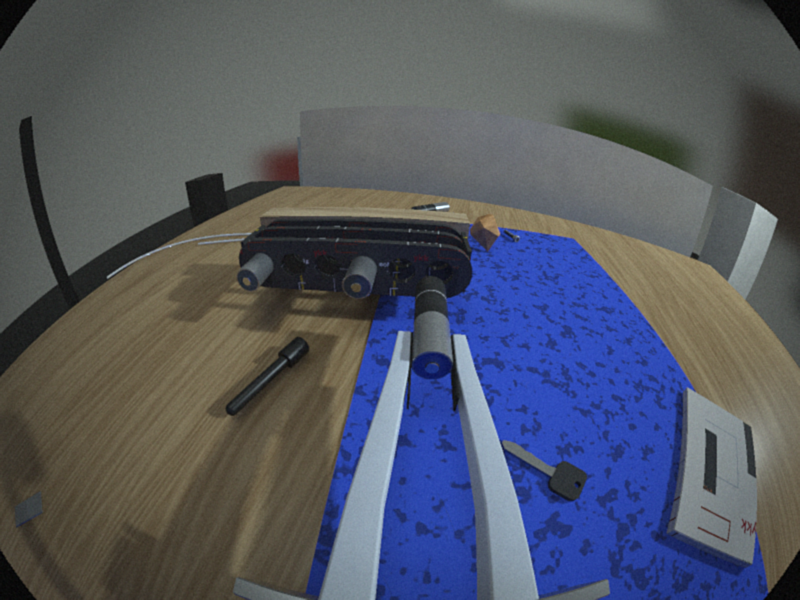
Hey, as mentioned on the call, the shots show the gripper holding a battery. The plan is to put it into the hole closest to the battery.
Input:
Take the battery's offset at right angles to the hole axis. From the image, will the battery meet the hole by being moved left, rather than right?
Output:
No

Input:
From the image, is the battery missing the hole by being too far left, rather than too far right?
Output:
Yes

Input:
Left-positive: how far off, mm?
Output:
6.4 mm
